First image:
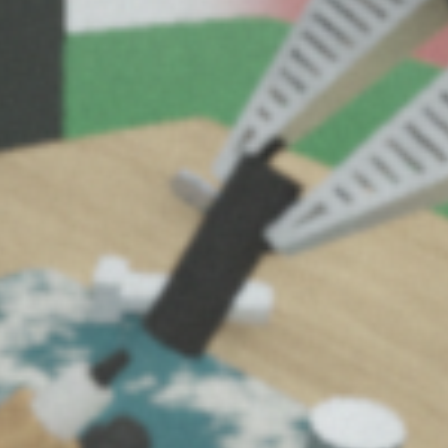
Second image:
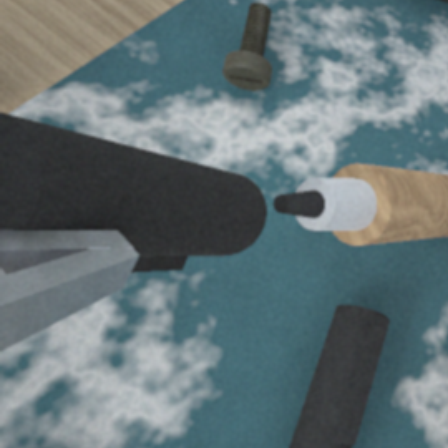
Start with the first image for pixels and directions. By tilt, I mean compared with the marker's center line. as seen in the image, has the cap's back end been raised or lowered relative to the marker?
it's been raised.
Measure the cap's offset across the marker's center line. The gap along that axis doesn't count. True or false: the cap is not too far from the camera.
False
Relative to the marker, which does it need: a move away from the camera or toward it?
toward
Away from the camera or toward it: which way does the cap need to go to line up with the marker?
toward
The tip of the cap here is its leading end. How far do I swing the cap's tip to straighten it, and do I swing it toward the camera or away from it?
5°, toward the camera
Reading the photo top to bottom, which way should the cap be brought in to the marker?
Toward the top
